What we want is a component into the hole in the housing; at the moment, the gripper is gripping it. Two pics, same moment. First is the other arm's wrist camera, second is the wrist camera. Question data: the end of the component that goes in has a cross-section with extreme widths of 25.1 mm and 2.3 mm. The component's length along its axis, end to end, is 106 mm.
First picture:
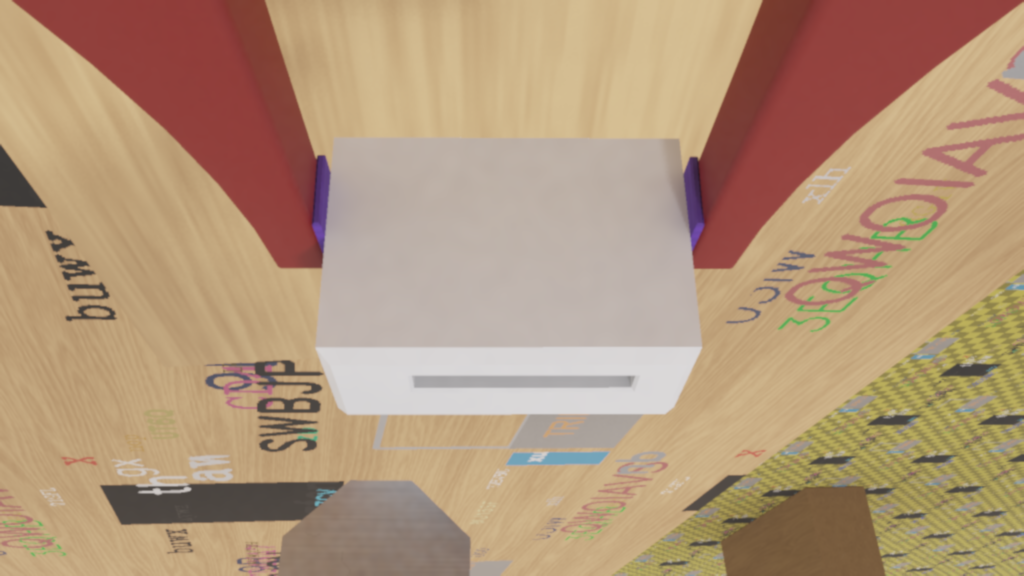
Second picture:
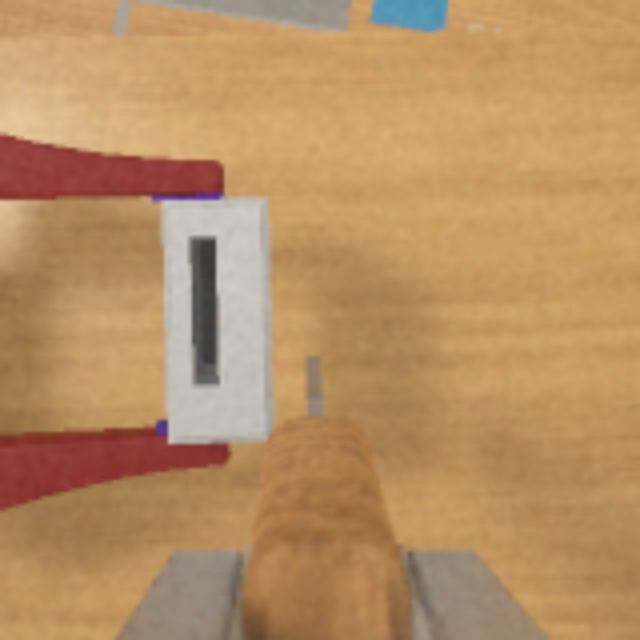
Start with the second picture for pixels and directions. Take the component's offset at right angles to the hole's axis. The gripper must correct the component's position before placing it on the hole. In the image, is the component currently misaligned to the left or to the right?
To the right
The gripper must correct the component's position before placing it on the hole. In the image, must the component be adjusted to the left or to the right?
To the left
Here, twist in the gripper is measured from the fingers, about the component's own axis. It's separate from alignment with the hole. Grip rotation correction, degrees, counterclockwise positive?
-2°
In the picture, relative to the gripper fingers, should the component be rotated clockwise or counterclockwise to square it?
It should be rotated clockwise.
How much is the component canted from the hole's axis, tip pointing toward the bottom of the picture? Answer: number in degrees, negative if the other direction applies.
-1
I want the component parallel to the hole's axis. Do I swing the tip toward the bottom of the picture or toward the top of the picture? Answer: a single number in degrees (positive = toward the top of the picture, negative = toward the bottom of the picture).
-1
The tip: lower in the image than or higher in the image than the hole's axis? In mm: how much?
Lower, 19 mm
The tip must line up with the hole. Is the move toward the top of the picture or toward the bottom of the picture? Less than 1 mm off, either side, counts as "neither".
Up
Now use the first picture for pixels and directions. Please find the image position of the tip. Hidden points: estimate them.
(381, 481)
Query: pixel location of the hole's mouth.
(523, 384)
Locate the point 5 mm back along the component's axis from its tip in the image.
(379, 517)
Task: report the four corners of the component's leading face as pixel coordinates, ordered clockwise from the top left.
(350, 480), (412, 480), (412, 483), (351, 482)
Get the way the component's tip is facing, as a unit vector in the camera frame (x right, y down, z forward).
[0.00, -0.87, 0.49]
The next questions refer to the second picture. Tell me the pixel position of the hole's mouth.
(204, 311)
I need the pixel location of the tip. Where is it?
(314, 418)
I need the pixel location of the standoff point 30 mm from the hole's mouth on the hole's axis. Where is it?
(193, 329)
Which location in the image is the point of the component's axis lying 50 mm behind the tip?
(318, 494)
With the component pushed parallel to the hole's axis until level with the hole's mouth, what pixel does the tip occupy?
(312, 411)
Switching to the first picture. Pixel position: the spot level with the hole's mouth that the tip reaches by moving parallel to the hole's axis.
(383, 436)
